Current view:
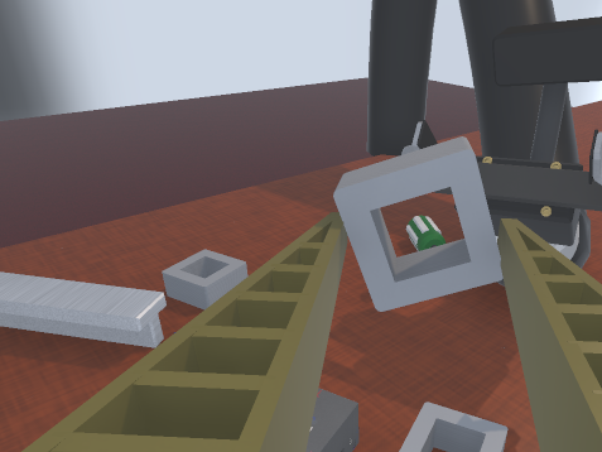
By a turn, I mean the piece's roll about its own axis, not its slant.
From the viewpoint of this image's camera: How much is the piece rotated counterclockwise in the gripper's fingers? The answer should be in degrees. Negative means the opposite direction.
19
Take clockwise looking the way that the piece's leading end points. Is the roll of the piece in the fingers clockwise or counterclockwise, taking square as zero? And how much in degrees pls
19 degrees counterclockwise
